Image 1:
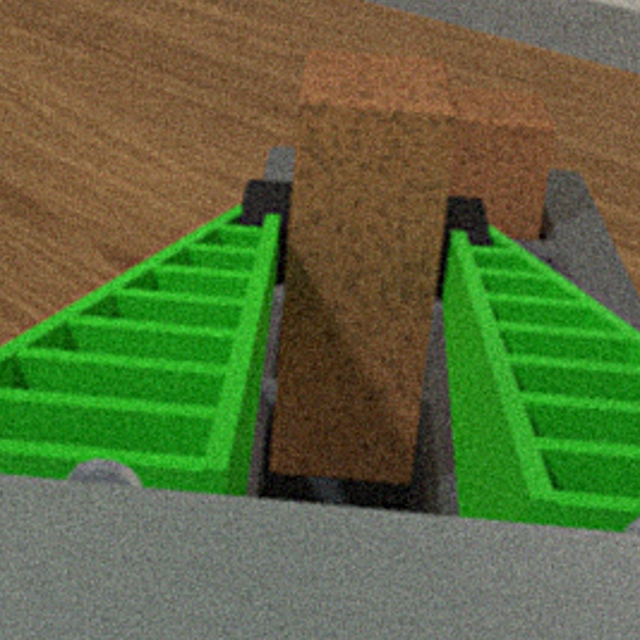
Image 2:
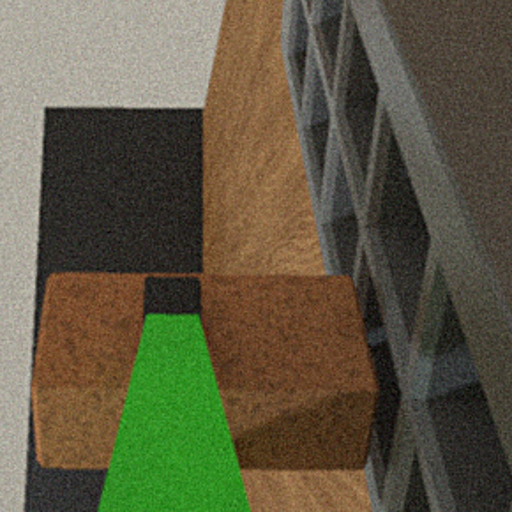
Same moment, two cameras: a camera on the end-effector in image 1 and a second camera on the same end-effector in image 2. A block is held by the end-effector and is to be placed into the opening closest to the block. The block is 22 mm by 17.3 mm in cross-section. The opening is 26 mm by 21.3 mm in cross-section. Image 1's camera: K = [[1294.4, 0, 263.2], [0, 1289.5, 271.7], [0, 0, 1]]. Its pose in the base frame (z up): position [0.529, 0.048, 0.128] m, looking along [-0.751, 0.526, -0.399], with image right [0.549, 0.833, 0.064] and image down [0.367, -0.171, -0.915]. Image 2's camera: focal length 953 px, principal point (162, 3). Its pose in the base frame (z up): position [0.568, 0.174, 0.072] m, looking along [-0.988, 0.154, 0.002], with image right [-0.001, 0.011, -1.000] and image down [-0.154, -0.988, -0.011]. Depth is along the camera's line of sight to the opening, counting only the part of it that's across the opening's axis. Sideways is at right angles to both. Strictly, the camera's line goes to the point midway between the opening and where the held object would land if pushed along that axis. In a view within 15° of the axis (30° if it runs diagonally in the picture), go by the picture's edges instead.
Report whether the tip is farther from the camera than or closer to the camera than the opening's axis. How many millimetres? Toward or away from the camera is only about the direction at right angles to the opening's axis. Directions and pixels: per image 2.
Farther, 0.6 mm

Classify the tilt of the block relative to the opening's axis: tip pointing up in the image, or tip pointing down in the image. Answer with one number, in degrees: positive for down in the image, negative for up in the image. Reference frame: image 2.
0

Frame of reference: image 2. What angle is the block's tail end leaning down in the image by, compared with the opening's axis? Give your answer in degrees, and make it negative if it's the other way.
0

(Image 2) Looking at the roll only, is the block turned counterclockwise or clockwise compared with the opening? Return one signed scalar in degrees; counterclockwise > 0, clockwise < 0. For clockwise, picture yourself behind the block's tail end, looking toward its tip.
0

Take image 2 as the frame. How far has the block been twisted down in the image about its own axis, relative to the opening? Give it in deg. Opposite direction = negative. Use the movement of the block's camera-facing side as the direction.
0

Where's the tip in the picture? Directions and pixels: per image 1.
(340, 436)

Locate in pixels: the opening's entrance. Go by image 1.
(343, 447)

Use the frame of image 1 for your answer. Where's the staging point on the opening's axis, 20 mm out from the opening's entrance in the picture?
(357, 311)

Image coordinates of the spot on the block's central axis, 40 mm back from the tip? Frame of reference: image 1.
(370, 148)

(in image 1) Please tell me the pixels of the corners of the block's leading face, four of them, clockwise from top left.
(285, 394), (398, 404), (402, 484), (276, 473)

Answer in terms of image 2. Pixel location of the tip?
(361, 369)

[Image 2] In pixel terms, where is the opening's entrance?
(371, 368)

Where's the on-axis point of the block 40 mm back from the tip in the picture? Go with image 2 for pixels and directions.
(100, 367)

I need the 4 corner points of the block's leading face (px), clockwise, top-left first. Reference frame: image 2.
(355, 283), (380, 390), (367, 462), (345, 352)

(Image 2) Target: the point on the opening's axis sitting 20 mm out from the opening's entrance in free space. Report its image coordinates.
(240, 367)

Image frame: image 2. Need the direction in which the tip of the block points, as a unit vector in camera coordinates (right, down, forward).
[1.00, 0.01, 0.00]

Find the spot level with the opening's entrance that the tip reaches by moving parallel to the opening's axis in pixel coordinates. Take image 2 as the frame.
(370, 369)

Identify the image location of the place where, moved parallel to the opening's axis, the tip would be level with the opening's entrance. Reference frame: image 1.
(339, 446)
